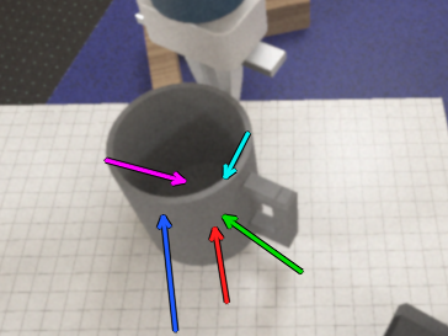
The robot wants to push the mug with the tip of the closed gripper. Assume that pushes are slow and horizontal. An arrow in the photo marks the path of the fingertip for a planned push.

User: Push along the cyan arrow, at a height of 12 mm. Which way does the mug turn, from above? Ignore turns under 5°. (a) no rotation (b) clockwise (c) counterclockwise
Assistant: a

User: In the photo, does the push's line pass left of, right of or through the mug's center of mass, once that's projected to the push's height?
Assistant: Through it

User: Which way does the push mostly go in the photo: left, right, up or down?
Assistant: down

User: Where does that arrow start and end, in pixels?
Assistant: From [247, 133] to [225, 176]
